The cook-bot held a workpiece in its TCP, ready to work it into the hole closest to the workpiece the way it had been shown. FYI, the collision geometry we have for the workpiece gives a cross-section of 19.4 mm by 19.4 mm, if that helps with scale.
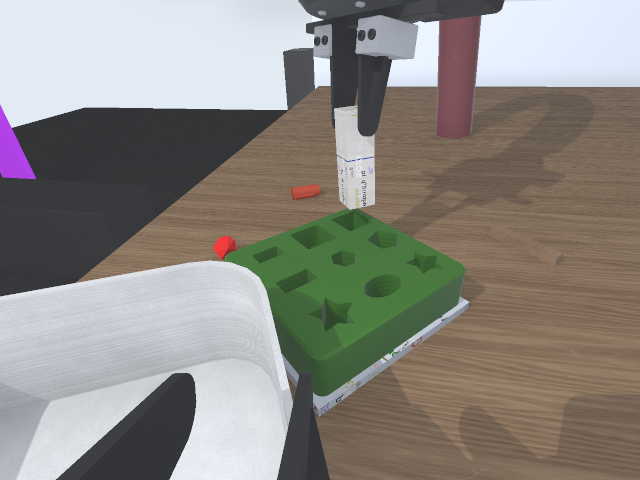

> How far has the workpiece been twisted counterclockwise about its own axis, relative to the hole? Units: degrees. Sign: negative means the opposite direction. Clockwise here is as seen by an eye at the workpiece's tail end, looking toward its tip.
-18

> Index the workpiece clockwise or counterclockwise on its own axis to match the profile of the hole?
Counterclockwise

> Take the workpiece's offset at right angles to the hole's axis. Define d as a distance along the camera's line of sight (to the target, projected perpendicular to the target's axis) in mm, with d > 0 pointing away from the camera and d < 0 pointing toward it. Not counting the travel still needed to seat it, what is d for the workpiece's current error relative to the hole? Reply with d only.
3.7

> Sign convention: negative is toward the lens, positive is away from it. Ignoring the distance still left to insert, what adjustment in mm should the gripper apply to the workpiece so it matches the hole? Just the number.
-3.7

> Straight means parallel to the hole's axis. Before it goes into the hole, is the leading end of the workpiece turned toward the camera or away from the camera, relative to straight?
toward

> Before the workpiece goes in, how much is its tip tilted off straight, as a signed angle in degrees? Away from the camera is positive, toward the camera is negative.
-4°

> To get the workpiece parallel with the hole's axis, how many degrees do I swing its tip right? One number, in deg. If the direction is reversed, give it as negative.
-3

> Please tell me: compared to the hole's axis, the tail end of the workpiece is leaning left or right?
Left

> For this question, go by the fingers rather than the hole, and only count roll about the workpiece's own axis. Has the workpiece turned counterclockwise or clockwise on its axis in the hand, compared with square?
Clockwise

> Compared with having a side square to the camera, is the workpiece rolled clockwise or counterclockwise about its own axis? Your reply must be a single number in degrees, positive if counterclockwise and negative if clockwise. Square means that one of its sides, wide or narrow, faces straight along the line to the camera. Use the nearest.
22
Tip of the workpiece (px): (357, 202)
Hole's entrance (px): (352, 220)
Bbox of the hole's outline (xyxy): [331, 210, 373, 231]
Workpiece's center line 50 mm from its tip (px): (354, 132)
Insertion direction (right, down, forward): [0.02, 0.85, 0.52]
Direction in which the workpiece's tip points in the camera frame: [0.08, 0.88, 0.46]
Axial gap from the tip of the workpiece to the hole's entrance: 12.6 mm
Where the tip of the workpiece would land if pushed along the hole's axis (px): (356, 218)
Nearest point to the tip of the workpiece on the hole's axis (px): (352, 205)
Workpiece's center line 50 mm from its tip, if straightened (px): (358, 133)
